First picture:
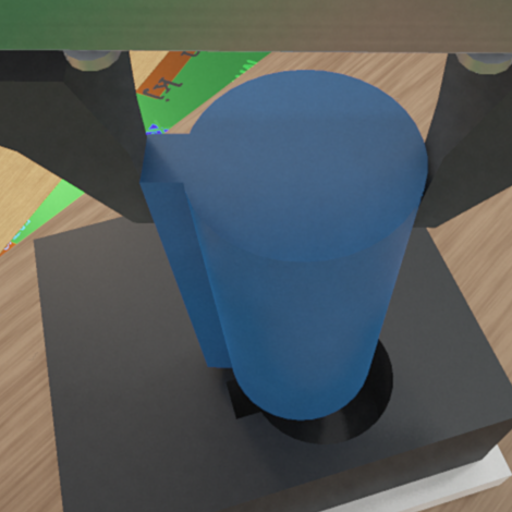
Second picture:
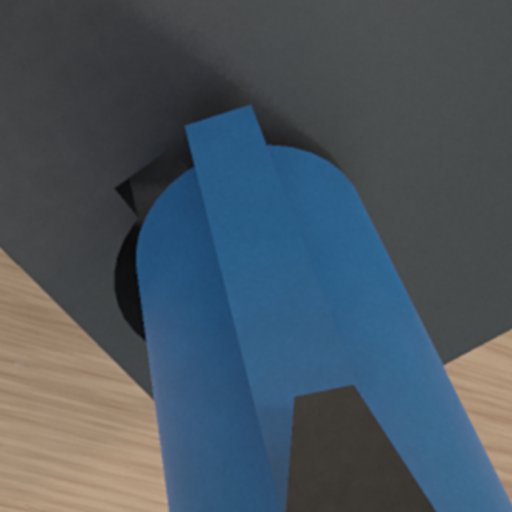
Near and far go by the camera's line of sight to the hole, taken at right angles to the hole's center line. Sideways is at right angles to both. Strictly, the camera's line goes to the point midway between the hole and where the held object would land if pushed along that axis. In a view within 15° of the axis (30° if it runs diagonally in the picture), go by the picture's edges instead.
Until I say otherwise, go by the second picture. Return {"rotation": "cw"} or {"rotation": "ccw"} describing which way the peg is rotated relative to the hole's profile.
{"rotation": "cw"}
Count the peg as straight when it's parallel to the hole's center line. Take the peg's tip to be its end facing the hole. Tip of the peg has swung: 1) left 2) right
2
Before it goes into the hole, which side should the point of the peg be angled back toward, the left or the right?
It should be angled back toward the left.
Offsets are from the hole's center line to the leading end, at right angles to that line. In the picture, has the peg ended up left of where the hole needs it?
No
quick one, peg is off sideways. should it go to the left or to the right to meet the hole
to the left
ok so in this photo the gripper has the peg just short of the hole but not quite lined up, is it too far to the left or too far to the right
too far to the right
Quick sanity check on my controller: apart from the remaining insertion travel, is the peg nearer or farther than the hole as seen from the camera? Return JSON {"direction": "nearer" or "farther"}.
{"direction": "nearer"}
